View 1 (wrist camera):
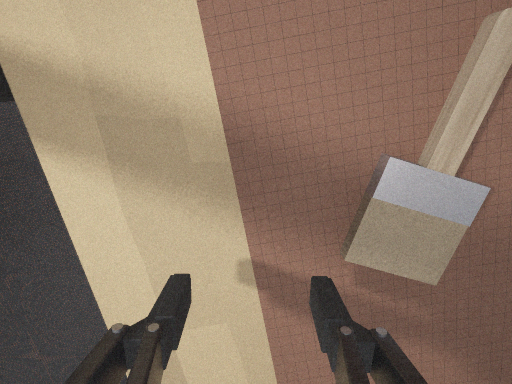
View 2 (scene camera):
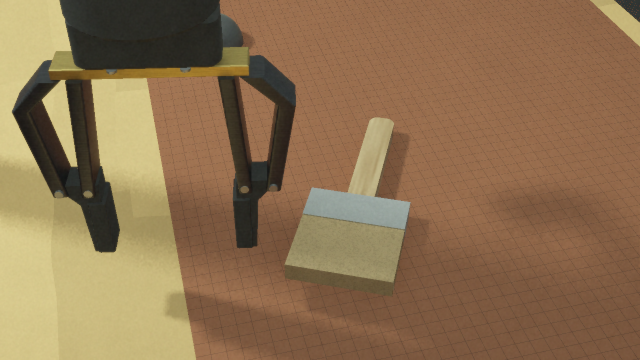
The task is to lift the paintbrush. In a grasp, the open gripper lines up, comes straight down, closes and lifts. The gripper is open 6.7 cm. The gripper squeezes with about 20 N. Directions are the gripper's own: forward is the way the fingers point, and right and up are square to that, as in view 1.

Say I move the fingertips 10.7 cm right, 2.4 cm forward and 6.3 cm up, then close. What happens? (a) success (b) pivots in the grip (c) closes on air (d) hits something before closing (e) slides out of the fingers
c

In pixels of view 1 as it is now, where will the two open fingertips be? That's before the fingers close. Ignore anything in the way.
(379, 172) and (494, 174)
